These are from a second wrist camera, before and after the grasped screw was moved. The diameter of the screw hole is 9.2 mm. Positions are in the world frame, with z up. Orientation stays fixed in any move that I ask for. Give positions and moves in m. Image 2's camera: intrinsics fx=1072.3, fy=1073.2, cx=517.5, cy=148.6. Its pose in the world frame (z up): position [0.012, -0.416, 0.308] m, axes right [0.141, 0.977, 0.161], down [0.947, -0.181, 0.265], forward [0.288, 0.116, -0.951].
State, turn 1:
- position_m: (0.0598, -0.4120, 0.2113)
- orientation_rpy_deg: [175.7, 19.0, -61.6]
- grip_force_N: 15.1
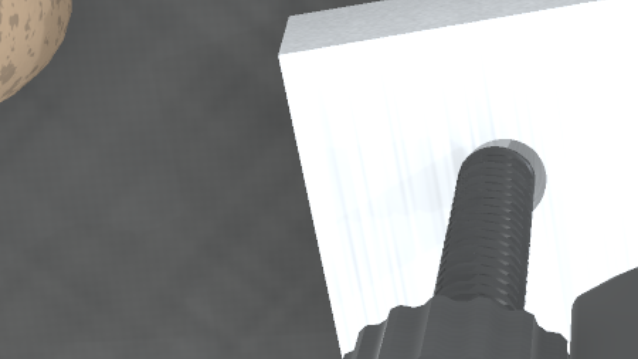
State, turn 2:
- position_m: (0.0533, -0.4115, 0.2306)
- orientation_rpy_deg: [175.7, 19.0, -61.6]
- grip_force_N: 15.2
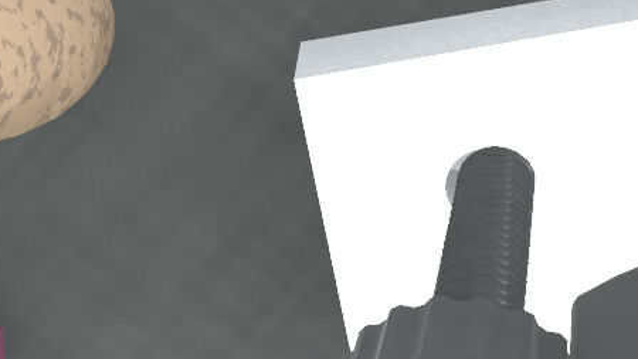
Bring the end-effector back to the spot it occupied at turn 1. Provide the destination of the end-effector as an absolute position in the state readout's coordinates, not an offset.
(0.0598, -0.4120, 0.2113)
